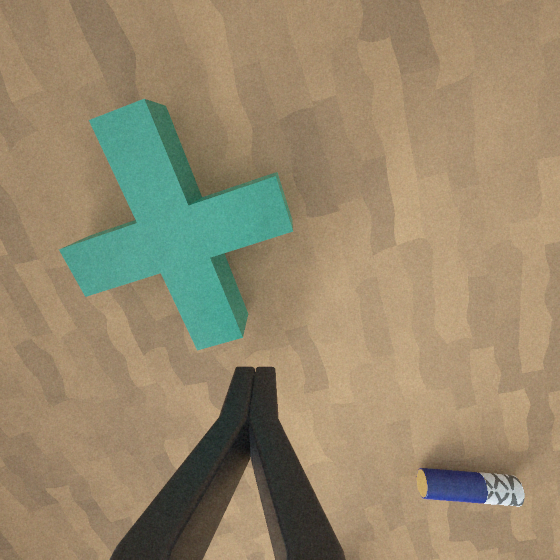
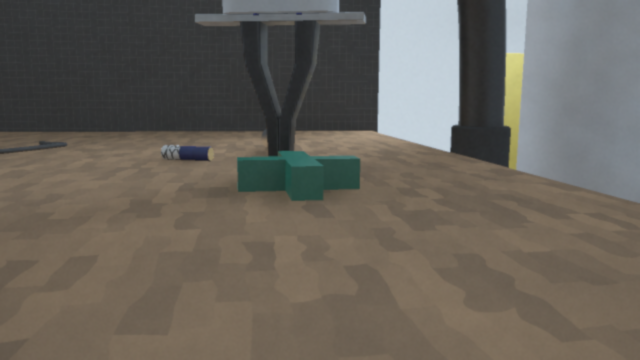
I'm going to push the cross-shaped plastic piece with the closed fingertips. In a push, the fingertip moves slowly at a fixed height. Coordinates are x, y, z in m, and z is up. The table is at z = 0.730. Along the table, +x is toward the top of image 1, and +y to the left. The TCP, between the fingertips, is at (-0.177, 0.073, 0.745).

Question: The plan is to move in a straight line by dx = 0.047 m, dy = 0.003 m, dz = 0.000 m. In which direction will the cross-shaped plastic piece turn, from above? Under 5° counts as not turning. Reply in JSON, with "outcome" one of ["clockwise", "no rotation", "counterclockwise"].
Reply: {"outcome": "counterclockwise"}

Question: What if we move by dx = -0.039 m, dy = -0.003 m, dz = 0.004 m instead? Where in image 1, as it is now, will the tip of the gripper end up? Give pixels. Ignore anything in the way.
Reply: (263, 462)
